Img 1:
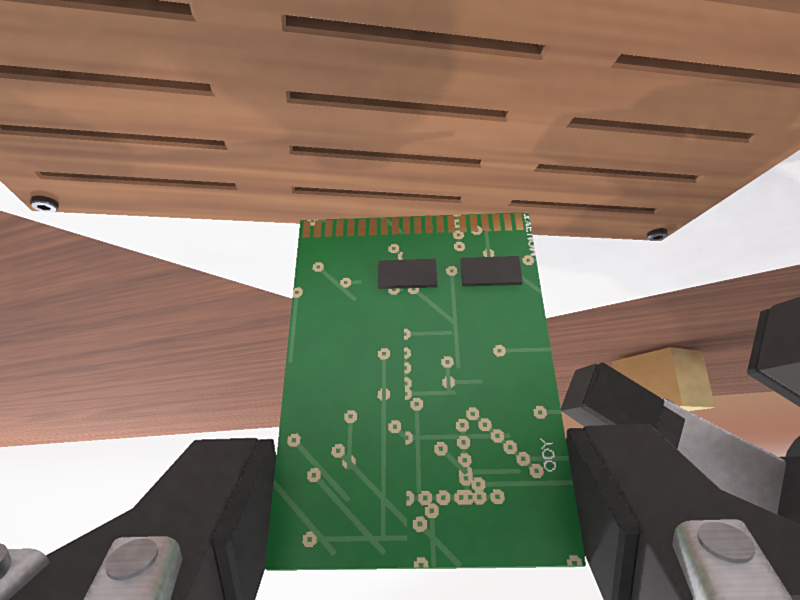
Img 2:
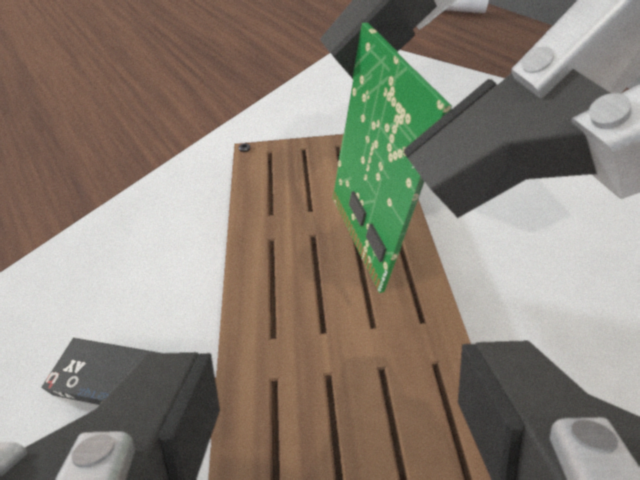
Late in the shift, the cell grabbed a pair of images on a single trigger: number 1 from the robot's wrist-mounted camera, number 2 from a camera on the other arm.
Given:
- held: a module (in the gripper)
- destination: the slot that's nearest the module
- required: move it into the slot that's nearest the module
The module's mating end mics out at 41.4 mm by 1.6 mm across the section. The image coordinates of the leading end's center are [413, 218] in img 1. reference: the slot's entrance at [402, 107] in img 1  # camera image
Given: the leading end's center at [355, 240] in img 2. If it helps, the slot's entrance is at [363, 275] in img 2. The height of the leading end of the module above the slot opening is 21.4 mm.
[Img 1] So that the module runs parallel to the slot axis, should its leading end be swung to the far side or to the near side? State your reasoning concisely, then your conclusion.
If it were straight, the module would be seen about 62° from end-on
It's seen about 53° from end-on
Its back end leans 62 - 53 = 9° to the near side, so its leading end points to the far side
Answer: near side
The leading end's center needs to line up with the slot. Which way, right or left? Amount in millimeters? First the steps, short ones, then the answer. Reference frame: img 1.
Leading end at [413, 218], slot at [402, 107]
Gap along the axis ≈ 21.4 mm
Pushed straight in, it lands at [409, 120]
Its miss has a component of 5.9 px right
Scale that way ≈ 5.2 px/mm
Offset = 5.9 / 5.2 = 1.1 mm
Answer: 1.1 mm left
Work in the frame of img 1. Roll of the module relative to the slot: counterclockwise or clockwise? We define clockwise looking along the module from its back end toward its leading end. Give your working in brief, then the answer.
Across its leading end, its midline runs from [302, 222] to [526, 214]
Matched to the slot, that would run from [299, 207] to [520, 228]
So it's rolled about 12° counterclockwise
Answer: counterclockwise
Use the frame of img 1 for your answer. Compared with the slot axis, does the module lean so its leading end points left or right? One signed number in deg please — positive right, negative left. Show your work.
Leading end at [413, 218]
50 mm back along its center line: [422, 515]
If it were straight, that would be at [427, 515]
The difference has a component of 5.3 px left
At about 6.98 px/mm, that's 5.3 / 6.98 = 0.8 mm
Its back end leans asin(0.8 / 50) = 1° that way, so its leading end points right
Answer: 1
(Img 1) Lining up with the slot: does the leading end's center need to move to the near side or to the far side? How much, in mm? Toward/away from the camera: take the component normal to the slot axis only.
3.8 mm to the near side
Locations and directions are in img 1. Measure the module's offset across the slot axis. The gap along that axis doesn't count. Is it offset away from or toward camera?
Away
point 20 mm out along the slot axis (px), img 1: [406, 201]
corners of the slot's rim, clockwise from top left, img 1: [289, 93], [509, 113], [505, 119], [289, 101]
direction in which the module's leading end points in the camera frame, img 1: [-0.01, -0.88, 0.47]
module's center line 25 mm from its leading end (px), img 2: [371, 176]
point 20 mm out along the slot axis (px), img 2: [365, 238]
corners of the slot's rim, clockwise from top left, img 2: [352, 232], [357, 231], [376, 327], [370, 328]
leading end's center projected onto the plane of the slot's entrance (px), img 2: [354, 280]
